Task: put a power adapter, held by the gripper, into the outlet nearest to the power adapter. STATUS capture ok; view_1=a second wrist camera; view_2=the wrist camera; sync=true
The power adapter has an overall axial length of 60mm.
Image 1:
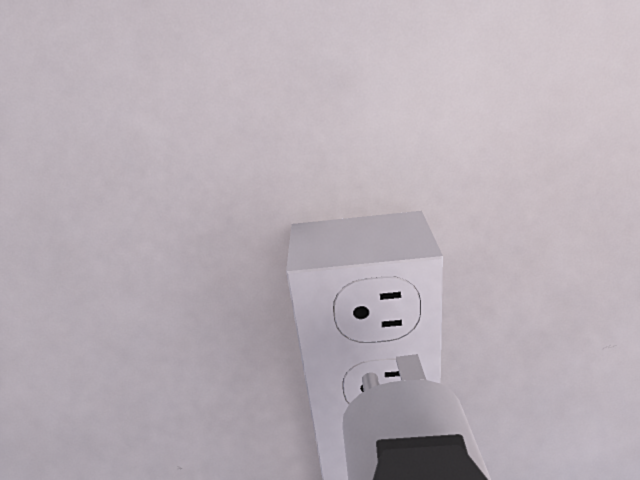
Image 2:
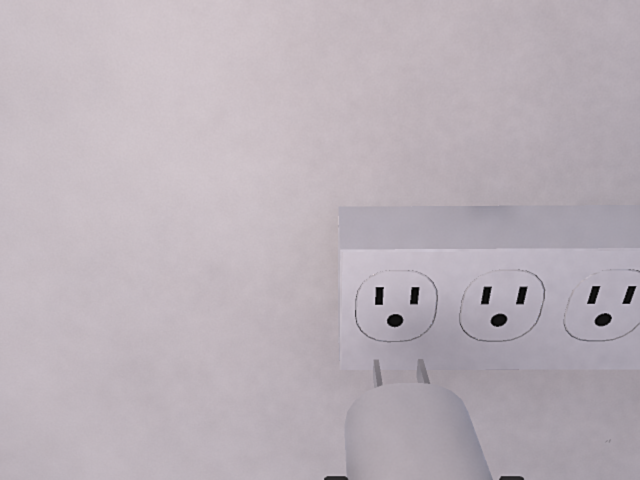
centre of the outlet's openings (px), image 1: (377, 311)
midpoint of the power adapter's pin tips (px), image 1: (389, 374)
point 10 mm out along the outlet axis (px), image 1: (380, 328)
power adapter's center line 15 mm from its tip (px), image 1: (399, 416)
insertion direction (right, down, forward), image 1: [-0.01, -0.48, 0.88]
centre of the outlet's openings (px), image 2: (396, 307)
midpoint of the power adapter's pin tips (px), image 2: (396, 380)
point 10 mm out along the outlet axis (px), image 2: (399, 324)
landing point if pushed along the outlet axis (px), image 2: (383, 308)
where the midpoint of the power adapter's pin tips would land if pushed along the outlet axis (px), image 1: (376, 301)
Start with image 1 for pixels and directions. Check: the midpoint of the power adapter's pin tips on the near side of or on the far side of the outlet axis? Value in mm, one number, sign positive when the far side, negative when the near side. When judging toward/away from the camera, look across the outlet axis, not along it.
-5
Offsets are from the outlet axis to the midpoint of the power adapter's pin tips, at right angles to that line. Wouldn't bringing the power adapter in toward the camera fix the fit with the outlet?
No
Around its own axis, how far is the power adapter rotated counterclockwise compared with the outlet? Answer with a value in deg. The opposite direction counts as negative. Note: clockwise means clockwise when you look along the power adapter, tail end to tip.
0
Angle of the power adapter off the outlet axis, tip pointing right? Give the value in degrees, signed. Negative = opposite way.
-3
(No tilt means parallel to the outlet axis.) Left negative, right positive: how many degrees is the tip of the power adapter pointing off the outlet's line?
-3°
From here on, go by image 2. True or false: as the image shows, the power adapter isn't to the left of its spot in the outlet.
False
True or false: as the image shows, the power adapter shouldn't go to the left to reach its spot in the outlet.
True
